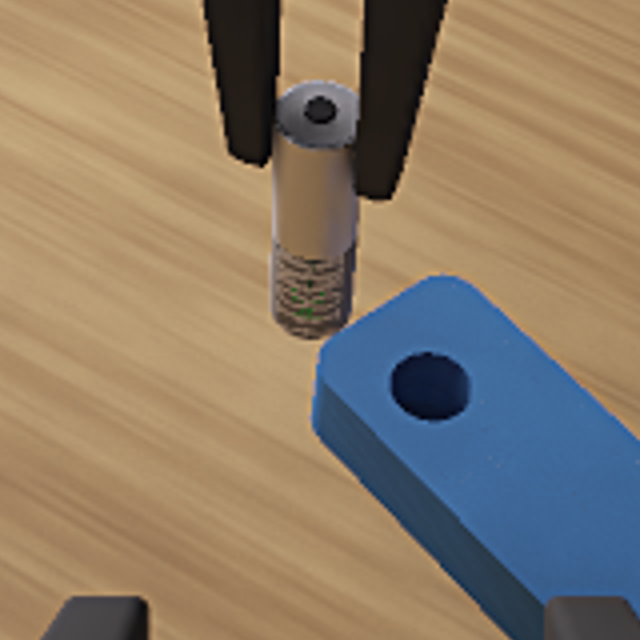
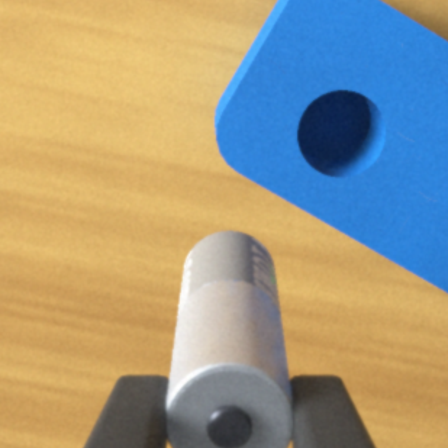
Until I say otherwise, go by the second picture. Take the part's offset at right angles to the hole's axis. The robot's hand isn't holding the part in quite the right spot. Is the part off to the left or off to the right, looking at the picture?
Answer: It's off to the left.
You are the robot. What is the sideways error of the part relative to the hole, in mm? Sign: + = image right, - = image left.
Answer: -22 mm
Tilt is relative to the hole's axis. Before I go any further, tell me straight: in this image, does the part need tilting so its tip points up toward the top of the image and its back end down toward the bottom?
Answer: No
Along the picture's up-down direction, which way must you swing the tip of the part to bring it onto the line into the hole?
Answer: Downward
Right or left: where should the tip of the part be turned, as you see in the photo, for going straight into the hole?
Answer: left
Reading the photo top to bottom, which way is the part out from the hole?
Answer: Toward the bottom
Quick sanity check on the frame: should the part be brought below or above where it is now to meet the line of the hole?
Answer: Above
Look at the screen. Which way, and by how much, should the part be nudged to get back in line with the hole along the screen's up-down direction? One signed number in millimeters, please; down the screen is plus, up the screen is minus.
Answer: -16 mm
